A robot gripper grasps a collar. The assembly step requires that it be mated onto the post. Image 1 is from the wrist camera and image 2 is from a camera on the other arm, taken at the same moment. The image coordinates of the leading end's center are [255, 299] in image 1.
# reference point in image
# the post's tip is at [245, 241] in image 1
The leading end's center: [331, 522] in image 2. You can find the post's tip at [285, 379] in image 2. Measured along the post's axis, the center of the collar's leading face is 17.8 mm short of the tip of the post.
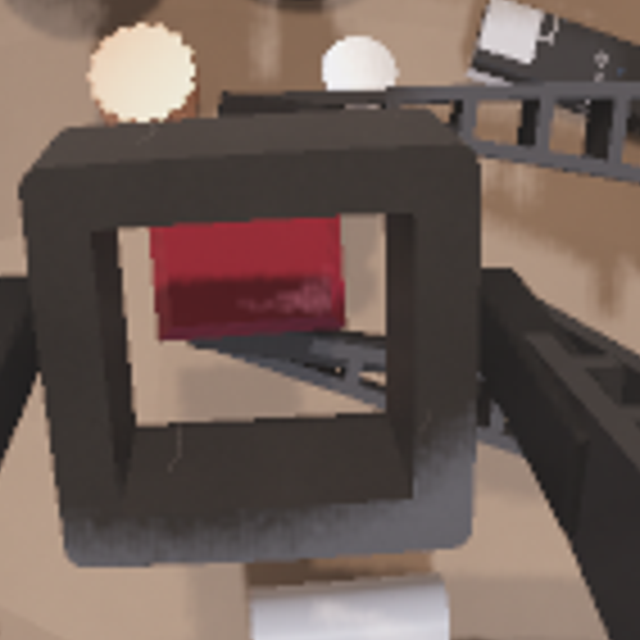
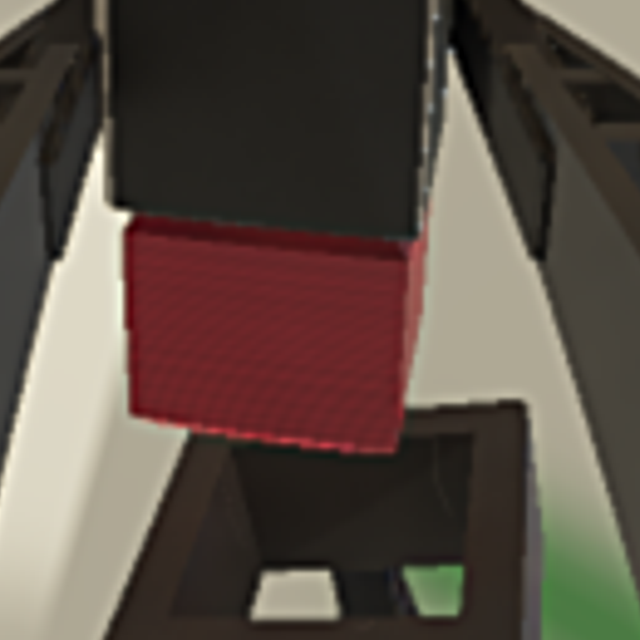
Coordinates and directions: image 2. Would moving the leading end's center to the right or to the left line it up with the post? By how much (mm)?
left, 5.0 mm
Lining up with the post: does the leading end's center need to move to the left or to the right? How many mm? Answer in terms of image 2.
left, 5.0 mm
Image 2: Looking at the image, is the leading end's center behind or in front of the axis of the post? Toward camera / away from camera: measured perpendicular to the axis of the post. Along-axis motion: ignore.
in front
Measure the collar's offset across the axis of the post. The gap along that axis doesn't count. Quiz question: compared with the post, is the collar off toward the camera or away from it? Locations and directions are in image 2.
Toward it
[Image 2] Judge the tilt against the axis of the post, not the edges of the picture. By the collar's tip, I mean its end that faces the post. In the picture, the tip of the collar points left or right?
left
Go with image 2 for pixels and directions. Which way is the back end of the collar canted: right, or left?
It's canted right.
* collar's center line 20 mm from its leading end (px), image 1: [260, 368]
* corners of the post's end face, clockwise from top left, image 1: [158, 166], [320, 154], [331, 315], [171, 327]
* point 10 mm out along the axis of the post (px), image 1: [248, 247]
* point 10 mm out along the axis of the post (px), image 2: [284, 458]
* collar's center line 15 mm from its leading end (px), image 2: [353, 618]
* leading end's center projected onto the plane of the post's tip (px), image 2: [337, 386]
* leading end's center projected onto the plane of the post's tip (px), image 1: [250, 281]
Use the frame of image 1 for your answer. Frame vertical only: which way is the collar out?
Toward the bottom
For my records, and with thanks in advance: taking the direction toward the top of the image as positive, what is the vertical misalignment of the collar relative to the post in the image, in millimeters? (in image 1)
-5.1 mm
